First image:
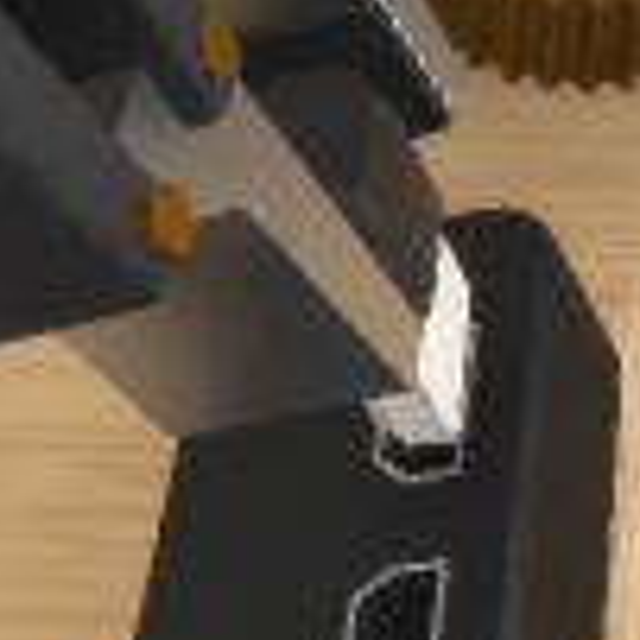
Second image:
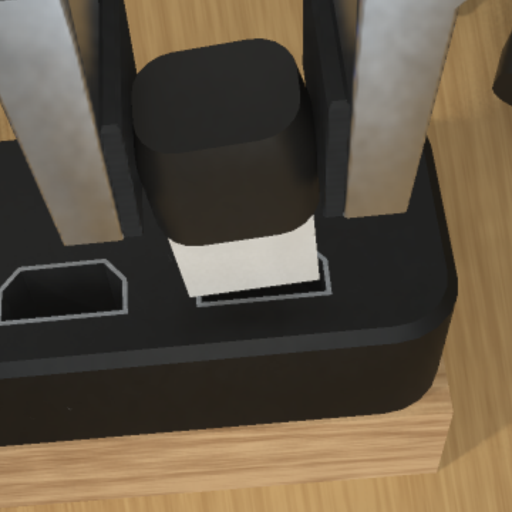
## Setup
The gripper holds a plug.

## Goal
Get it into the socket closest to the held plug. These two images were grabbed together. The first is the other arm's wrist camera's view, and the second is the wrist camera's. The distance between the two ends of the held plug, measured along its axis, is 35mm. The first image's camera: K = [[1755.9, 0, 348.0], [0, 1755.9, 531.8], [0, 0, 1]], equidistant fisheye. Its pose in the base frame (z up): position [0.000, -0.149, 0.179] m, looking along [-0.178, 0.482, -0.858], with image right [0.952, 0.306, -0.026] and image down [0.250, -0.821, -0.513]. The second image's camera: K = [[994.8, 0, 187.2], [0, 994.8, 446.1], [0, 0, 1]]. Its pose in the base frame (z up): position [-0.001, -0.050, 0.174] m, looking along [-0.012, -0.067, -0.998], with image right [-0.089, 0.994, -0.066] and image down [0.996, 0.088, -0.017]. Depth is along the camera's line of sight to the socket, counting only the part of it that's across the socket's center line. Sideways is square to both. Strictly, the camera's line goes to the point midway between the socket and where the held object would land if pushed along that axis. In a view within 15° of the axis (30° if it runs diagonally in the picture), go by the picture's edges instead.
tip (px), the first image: [424, 369]
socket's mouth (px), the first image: [425, 403]
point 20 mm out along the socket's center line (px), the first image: [338, 282]
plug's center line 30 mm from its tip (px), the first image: [317, 181]
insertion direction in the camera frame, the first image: [0.43, 0.51, 0.74]
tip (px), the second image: [251, 262]
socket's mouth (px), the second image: [261, 272]
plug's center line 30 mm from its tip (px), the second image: [220, 124]
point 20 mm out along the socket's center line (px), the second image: [256, 177]
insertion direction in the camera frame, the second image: [0.09, 0.43, 0.90]
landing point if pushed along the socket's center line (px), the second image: [253, 291]
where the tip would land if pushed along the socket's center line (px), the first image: [452, 409]

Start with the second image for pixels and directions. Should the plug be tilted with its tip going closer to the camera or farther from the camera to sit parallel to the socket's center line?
closer

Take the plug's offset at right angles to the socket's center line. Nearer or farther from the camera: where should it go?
farther

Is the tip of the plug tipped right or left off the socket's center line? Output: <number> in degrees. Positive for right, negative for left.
4

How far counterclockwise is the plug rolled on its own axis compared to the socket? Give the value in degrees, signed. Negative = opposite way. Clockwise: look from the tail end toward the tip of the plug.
0

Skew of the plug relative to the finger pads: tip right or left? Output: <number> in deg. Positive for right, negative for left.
5
